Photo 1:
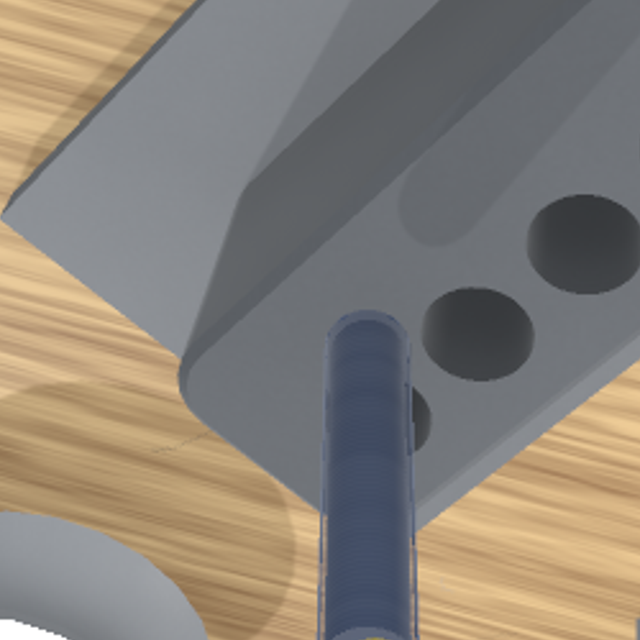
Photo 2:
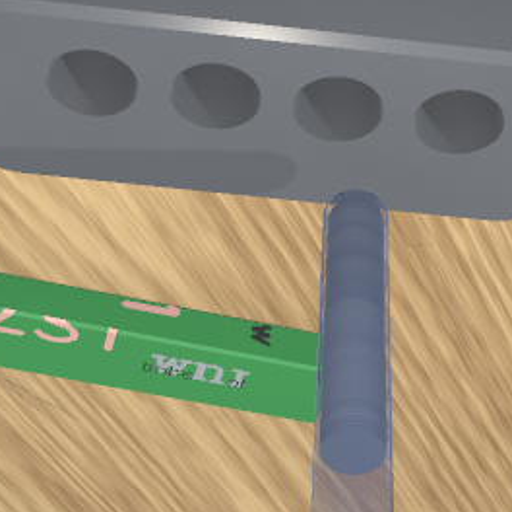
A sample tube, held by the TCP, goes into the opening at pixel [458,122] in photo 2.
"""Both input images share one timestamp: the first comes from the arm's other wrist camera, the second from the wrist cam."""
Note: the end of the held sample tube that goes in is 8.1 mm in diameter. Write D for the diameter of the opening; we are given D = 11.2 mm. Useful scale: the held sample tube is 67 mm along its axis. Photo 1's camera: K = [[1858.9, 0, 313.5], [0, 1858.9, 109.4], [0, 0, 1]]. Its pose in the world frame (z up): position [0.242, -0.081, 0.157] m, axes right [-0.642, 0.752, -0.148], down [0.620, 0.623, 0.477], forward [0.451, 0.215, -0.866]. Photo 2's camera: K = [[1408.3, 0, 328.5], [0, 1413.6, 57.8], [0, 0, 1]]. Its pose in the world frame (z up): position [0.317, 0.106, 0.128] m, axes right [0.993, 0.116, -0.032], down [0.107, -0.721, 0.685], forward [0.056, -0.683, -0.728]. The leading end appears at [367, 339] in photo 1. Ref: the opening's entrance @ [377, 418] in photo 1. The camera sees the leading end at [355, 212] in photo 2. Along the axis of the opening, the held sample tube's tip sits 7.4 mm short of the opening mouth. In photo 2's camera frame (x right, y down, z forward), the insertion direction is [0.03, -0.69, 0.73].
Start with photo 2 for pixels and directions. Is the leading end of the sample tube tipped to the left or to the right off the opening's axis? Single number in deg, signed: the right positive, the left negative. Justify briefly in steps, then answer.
Leading end at [355, 212]
30 mm back along its center line: [353, 398]
If it were straight, that would be at [350, 425]
The difference has a component of 4.6 px to the right
At about 9.34 px/mm, that's 4.6 / 9.34 = 0.5 mm
Its rear end leans asin(0.5 / 30) = 1° that way, so its leading end points to the left
=> -1
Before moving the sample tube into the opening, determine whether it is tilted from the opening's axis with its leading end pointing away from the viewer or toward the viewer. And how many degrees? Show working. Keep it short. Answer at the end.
Leading end at [355, 212]
30 mm back along its center line: [353, 398]
If it were straight, that would be at [350, 425]
The difference has a component of 24.5 px toward the viewer
At about 5.24 px/mm, that's 24.5 / 5.24 = 4.7 mm
Its rear end leans asin(4.7 / 30) = 9° that way, so its leading end points away from the viewer
=> away, 9 degrees
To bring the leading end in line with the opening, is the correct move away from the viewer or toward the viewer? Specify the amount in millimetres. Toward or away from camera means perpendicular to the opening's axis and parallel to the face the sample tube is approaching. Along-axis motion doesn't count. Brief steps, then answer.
Photo 2: leading end at [355, 212], opening at [458, 122]
Photo 1: leading end at [367, 339], opening at [377, 418]
Let g be the gap along the axis, d the offset away from photo 2's camera, and s the offset to the right in photo 2
s ≈ -12.8 mm
In photo 2 it looks 10.5 mm out along the axis: 0.72 g + 0.7 d + 0.04 s = 10.5
In photo 1 it looks -7.1 mm out along the axis: 0.62 g - 0.31 d + 0.72 s = -7.1
Solving: g = 7.4 mm, d = 8.1 mm
=> toward, 8.1 mm
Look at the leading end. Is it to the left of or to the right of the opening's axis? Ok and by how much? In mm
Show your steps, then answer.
Leading end at [355, 212], opening at [458, 122]
Gap along the axis ≈ 7.4 mm
Pushed straight in, it lands at [356, 167]
Its miss has a component of 102.5 px to the left
Scale that way ≈ 8.0 px/mm
Offset = 102.5 / 8.0 = 12.8 mm
=> left, 12.8 mm
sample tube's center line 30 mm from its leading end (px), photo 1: [367, 584]
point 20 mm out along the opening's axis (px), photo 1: [351, 552]
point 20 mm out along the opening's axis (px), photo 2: [464, 250]
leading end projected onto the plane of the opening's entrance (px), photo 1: [376, 294]
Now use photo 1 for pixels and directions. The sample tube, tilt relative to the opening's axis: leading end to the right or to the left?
left
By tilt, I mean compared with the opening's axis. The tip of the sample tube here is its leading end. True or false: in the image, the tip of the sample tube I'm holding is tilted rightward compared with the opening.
False
